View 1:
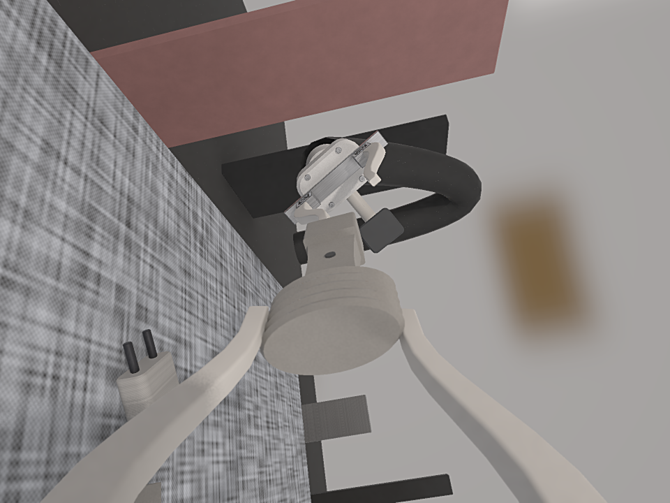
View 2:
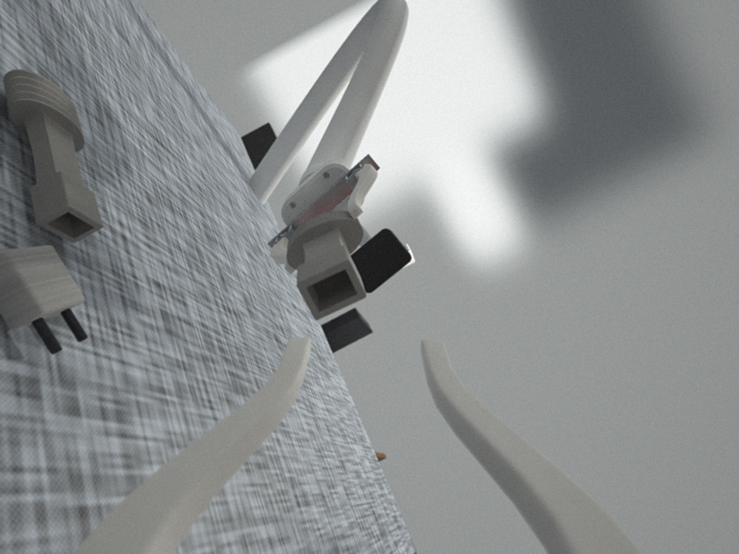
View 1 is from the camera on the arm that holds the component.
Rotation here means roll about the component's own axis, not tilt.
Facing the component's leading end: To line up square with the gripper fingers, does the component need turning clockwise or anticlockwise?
anticlockwise
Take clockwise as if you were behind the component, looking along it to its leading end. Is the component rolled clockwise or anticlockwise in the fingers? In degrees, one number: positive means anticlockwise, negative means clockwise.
16
